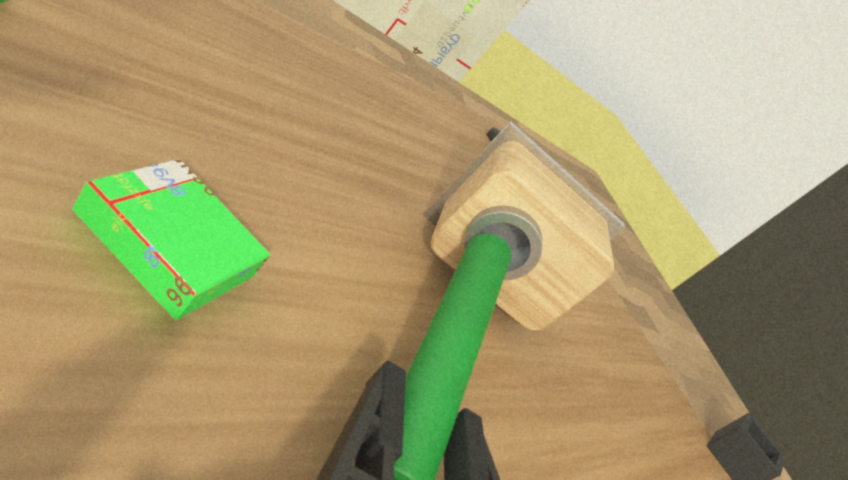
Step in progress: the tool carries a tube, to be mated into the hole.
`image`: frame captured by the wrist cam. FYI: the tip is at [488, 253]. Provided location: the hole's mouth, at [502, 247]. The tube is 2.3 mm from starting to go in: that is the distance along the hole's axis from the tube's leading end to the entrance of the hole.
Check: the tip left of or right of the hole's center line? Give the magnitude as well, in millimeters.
Left, 4 mm

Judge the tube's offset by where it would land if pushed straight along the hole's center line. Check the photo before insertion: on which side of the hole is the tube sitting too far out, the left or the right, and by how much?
The left, 4 mm

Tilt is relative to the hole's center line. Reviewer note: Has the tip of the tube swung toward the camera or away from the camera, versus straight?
The tip has swung 5° toward the camera.

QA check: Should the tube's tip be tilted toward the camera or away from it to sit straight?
The tip should be tilted 5° away from the camera.

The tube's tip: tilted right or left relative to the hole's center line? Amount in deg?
Right, 6 degrees

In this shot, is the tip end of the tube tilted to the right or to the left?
It's tilted to the right.

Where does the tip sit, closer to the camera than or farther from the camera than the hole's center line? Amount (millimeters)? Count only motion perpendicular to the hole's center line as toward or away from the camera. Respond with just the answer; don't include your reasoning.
Farther, 2 mm

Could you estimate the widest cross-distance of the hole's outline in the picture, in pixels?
56 px

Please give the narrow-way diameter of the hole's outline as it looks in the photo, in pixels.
49 px

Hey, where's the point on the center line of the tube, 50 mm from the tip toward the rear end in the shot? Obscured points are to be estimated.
[452, 343]

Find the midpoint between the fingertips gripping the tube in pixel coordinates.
[424, 400]

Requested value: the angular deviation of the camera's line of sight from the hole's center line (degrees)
28 degrees

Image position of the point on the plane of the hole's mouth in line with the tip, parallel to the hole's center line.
[489, 250]
